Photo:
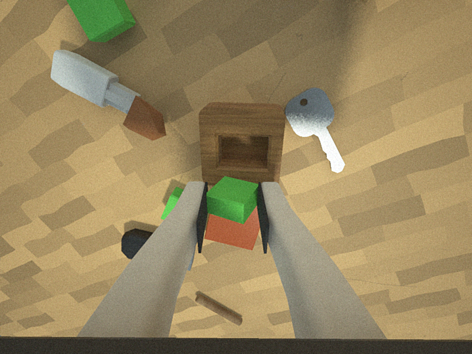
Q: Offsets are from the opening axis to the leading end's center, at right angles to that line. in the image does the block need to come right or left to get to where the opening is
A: left
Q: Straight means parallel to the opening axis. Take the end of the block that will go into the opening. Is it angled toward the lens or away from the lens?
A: Toward the lens
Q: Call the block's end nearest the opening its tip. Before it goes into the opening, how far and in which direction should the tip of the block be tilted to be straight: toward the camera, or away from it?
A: 5° away from the camera
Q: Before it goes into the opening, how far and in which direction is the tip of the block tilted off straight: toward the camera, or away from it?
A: 5° toward the camera
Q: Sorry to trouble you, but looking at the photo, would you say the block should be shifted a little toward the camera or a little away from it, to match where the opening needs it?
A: toward
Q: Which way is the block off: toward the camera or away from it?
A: Away from the camera, 19 mm.
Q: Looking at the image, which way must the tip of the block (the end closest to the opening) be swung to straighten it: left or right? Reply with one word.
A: left
